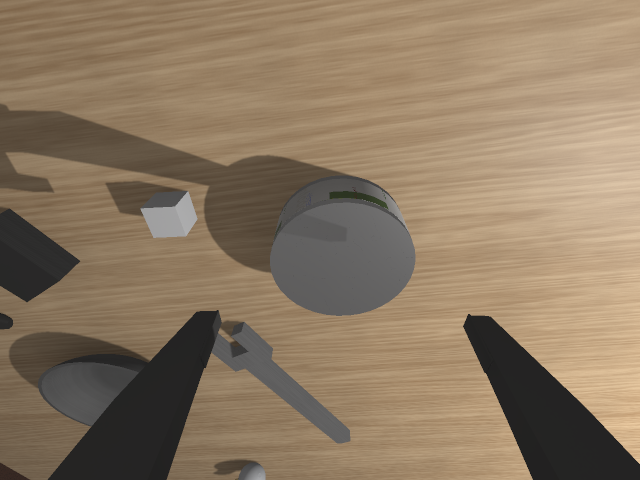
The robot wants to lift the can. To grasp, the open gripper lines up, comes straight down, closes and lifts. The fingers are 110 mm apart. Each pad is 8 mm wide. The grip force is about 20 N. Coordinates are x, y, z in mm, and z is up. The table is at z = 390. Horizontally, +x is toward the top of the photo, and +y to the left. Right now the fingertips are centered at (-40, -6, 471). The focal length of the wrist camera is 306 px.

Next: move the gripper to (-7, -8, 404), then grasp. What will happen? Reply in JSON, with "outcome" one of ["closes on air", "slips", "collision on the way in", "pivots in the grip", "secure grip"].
{"outcome": "slips"}

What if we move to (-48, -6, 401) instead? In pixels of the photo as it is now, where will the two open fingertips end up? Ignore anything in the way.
(252, 242) and (421, 245)

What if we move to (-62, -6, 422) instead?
(249, 279) and (425, 282)
